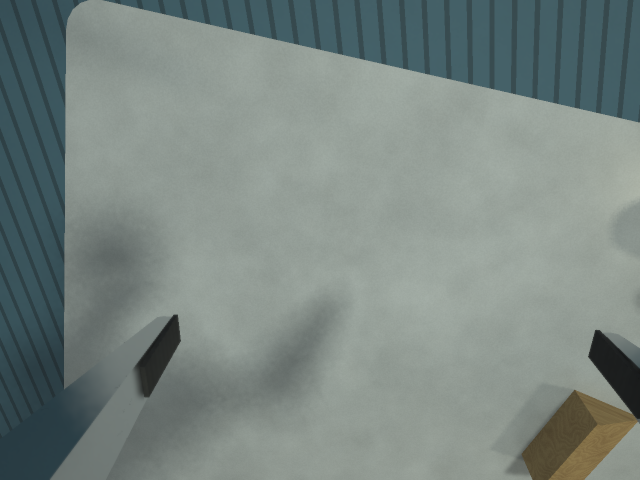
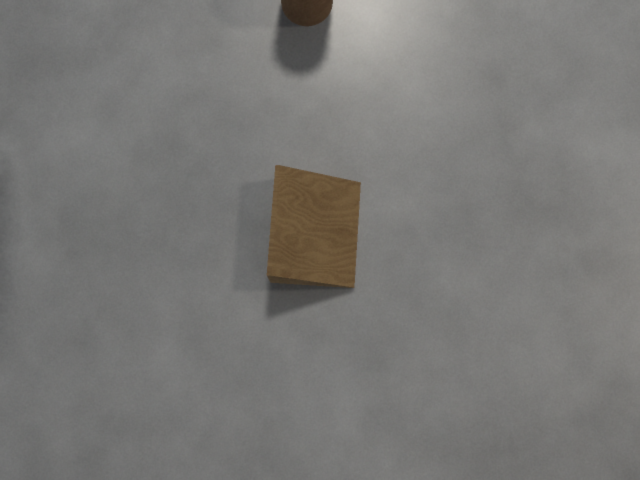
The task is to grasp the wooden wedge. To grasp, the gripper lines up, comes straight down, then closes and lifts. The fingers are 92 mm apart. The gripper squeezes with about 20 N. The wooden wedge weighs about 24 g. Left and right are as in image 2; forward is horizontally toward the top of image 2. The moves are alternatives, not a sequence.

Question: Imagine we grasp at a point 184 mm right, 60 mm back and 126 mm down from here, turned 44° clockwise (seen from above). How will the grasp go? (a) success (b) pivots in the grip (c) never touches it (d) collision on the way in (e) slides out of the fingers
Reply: c

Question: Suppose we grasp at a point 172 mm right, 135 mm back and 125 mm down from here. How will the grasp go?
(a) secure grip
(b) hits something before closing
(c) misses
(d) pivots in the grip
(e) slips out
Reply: e

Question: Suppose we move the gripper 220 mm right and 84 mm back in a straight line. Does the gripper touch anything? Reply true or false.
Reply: false
